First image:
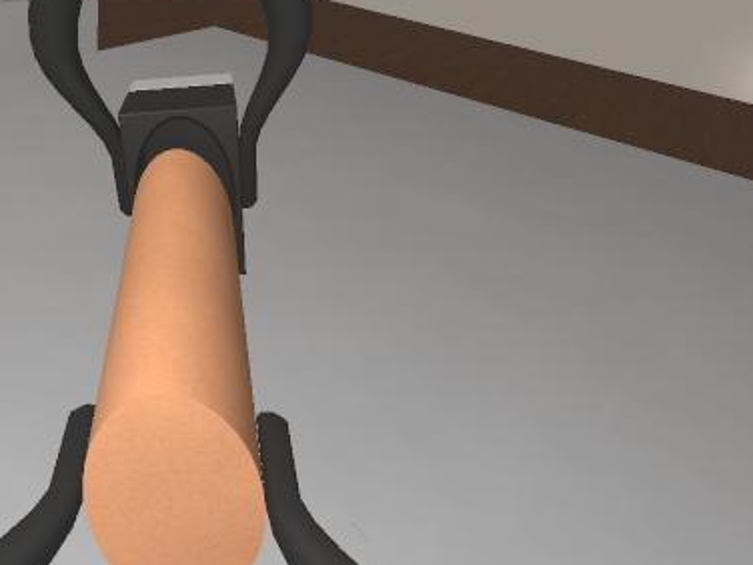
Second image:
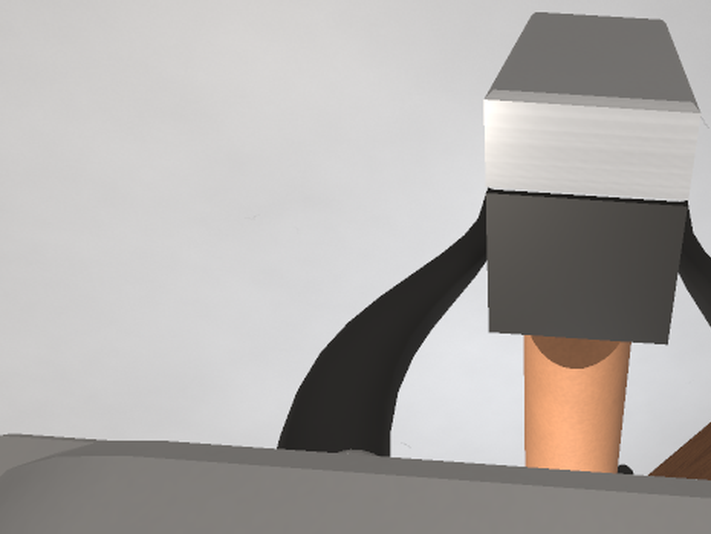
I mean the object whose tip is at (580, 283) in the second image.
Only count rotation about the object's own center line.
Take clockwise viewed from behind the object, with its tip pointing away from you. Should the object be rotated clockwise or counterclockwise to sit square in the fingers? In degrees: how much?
clockwise, 9°

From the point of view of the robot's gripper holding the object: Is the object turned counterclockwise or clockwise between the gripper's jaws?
counterclockwise

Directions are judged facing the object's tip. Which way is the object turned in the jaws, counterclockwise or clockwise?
clockwise

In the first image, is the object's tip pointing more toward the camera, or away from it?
away

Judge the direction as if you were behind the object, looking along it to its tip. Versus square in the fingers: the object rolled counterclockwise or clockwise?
counterclockwise
